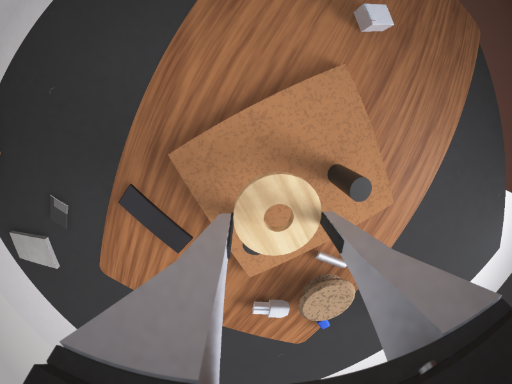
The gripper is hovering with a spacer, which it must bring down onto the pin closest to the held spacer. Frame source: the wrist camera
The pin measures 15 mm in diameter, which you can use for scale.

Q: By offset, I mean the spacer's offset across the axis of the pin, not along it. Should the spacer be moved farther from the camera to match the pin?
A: Yes
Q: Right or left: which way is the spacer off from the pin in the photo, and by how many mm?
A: Right, 14.9 mm
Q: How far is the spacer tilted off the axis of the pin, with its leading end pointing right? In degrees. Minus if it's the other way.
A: -2
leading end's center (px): (277,213)
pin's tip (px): (255,244)
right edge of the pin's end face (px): (268,242)
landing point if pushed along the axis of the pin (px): (276,213)
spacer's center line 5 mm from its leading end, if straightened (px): (278,217)
